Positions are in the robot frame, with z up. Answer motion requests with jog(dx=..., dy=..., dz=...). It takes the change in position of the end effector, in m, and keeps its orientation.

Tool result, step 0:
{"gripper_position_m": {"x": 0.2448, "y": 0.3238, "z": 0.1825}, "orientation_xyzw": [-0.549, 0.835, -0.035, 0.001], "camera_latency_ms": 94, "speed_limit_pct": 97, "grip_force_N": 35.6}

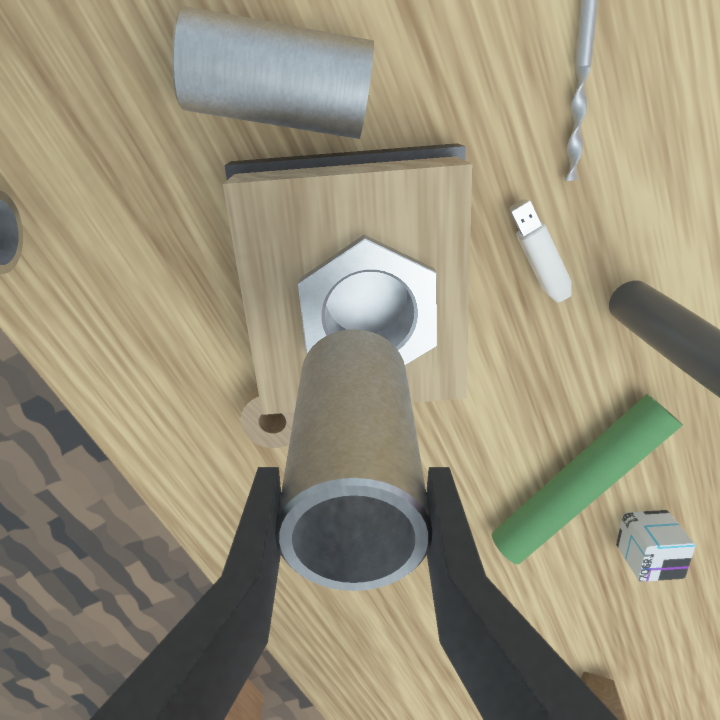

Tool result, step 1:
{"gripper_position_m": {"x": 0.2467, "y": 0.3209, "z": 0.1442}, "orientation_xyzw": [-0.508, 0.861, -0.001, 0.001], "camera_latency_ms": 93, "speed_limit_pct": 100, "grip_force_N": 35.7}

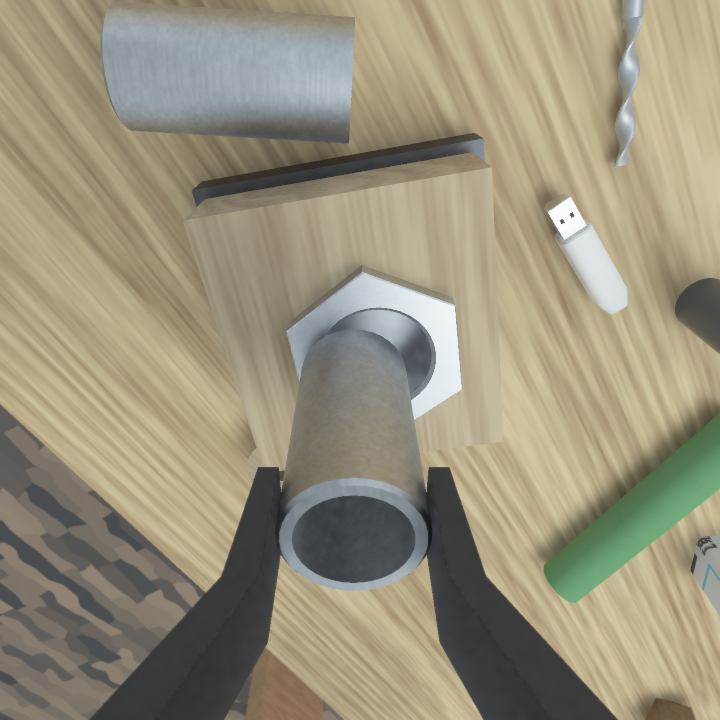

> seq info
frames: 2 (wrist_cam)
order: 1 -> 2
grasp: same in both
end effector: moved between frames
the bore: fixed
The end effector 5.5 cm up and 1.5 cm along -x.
jog(dx=-0.0150, dy=0.0000, dz=0.0550)

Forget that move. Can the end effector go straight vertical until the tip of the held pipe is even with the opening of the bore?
jog(dx=0.0000, dy=0.0000, dz=-0.0021)
